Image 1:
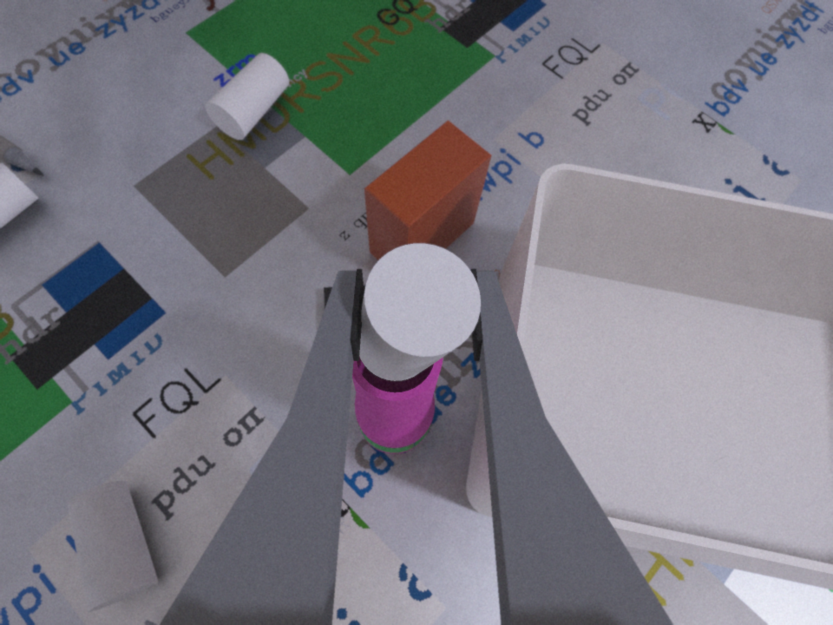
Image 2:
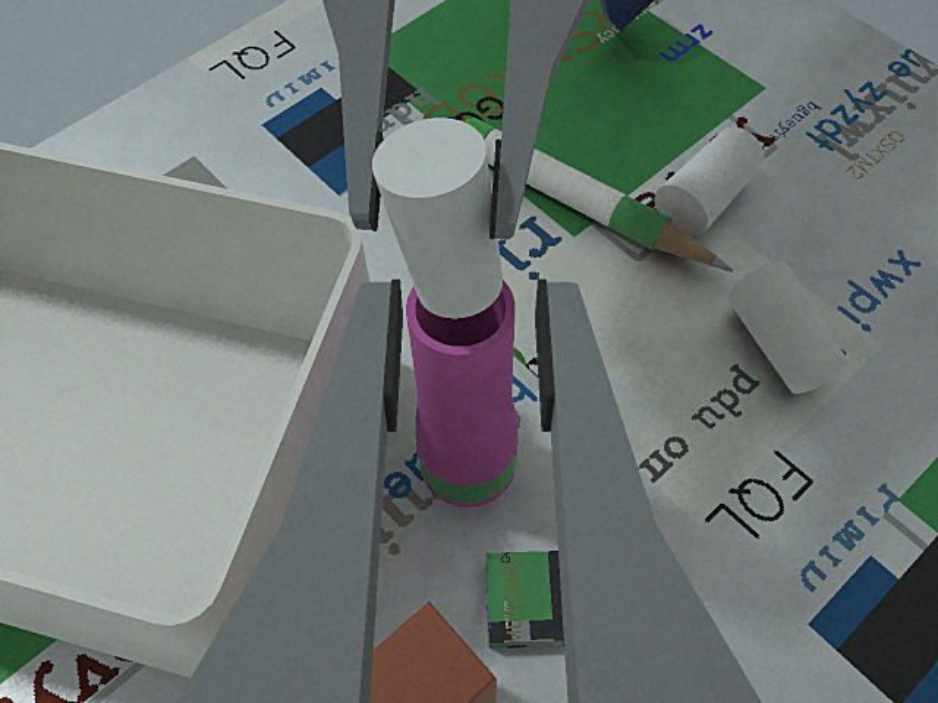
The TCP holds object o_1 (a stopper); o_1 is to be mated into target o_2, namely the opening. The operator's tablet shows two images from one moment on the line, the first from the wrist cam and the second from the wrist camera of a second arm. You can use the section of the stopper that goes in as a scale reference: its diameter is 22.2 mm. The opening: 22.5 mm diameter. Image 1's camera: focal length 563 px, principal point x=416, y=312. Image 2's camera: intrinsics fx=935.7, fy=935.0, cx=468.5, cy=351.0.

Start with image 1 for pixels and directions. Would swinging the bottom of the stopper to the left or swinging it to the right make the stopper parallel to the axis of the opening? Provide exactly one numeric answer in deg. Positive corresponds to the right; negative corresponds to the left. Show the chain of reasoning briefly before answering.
Bottom at x=395, y=342
30 mm back along its center line: x=414, y=312
If it were straight, that would be at x=395, y=299
The difference has a component of 19.0 px to the right
At about 4.62 px/mm, that's 19.0 / 4.62 = 4.1 mm
Its upper end leans asin(4.1 / 30) = 8° that way, so its bottom points to the left
So: 8
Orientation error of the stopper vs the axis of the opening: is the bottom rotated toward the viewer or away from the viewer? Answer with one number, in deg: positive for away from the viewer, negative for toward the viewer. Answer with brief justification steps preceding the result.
Bottom at x=395, y=342
30 mm back along its center line: x=414, y=312
If it were straight, that would be at x=395, y=299
The difference has a component of 12.1 px toward the viewer
At about 4.29 px/mm, that's 12.1 / 4.29 = 2.8 mm
Its upper end leans asin(2.8 / 30) = 5° that way, so its bottom points away from the viewer
So: 5
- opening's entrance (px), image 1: x=395, y=353
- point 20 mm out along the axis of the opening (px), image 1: x=395, y=330
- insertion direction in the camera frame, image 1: [-0.04, 0.36, 0.93]
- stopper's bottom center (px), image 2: x=459, y=284
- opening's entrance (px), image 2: x=460, y=307
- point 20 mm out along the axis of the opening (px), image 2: x=458, y=259
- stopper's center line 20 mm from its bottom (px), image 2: x=445, y=225
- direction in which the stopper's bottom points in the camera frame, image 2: [0.15, 0.59, 0.80]
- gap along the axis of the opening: 10.2 mm
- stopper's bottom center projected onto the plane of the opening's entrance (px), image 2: x=460, y=307
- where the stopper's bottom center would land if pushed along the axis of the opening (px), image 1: x=395, y=353
